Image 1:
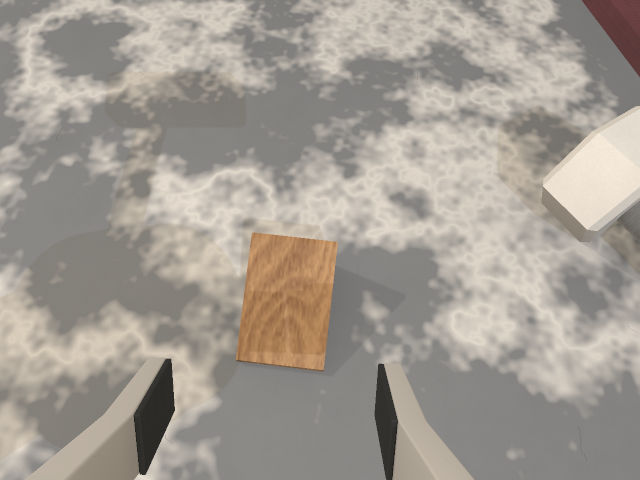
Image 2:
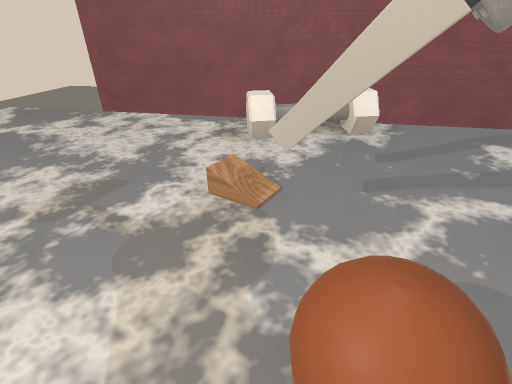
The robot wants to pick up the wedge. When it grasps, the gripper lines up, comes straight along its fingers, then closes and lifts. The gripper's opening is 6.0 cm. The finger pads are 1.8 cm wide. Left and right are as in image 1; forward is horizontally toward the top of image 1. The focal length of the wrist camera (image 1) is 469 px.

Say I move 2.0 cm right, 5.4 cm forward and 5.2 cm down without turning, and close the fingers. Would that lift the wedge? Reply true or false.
false

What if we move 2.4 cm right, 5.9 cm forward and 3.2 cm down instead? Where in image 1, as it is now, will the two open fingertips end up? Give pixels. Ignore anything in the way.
(272, 255) and (415, 259)

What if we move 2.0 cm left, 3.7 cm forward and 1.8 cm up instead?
(108, 245) and (309, 251)
